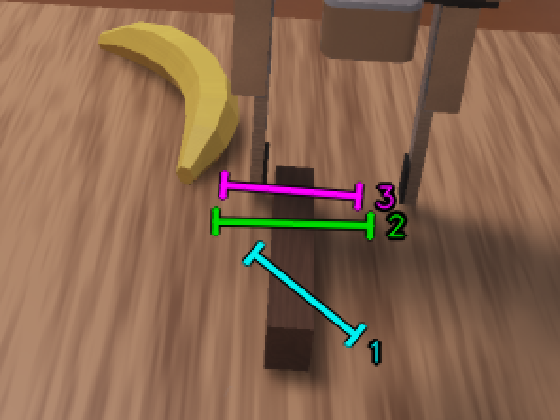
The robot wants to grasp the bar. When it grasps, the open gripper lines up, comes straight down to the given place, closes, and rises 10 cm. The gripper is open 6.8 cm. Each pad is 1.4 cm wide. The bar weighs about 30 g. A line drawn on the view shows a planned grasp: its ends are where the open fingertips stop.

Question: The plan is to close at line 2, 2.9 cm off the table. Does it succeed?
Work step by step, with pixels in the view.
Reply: Open fingertips: (215, 221) and (370, 225)
Way in: clear.
Between the pads: nothing. They close 0.7 cm short of it.
Answer: No
